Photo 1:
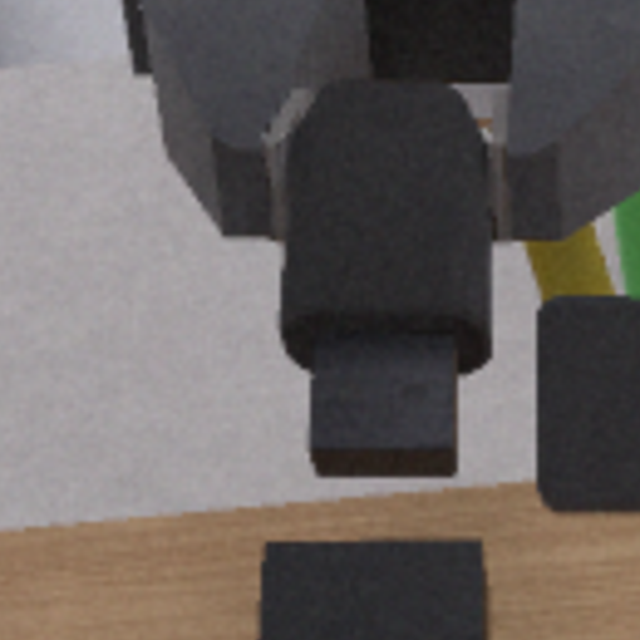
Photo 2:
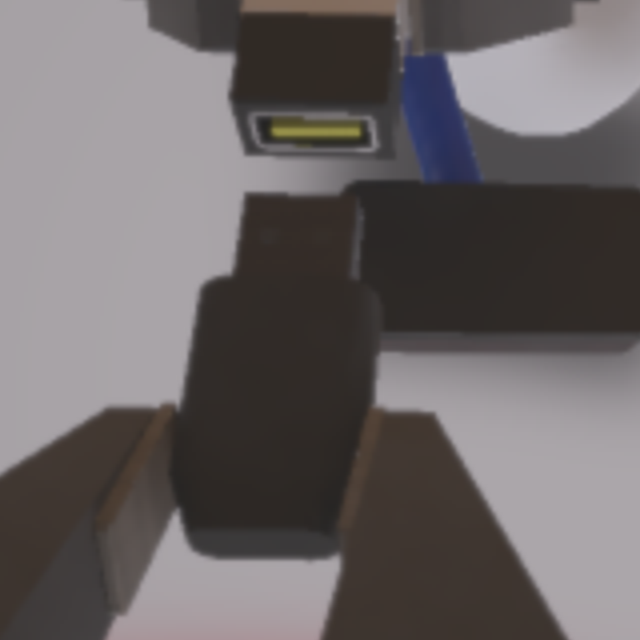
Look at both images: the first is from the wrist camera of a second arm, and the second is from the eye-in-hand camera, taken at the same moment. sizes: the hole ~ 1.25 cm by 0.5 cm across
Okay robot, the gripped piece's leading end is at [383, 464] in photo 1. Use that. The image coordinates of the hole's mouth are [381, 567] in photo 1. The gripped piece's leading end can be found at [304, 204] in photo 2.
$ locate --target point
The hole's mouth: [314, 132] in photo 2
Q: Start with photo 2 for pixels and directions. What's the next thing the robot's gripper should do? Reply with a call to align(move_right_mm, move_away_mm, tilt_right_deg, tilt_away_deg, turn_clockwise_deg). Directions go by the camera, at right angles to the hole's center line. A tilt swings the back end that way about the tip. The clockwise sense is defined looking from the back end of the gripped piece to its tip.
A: align(0.1, 0.0, 0, 0, 0)

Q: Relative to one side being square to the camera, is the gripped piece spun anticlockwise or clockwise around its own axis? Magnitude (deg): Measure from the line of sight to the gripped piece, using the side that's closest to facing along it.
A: 13 degrees anticlockwise

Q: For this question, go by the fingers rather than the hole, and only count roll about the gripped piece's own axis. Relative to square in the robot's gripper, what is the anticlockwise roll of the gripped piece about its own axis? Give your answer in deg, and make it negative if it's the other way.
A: 0

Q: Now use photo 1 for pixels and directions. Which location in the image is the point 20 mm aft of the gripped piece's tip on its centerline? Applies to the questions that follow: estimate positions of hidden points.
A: [389, 273]

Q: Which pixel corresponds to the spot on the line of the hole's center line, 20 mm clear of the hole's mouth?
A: [387, 365]

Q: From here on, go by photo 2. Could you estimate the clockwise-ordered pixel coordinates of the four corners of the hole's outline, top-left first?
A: [252, 115], [368, 117], [373, 148], [261, 146]

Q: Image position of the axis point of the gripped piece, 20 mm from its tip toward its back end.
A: [284, 368]

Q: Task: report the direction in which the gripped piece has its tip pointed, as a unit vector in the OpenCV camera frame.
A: [0.00, -0.88, 0.48]

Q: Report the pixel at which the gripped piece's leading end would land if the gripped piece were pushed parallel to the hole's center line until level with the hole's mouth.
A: [313, 131]

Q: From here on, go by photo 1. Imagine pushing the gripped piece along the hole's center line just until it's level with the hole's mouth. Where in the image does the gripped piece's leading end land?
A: [380, 567]

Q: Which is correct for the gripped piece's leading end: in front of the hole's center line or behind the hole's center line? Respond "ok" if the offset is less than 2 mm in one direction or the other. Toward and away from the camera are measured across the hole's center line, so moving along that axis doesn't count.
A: ok
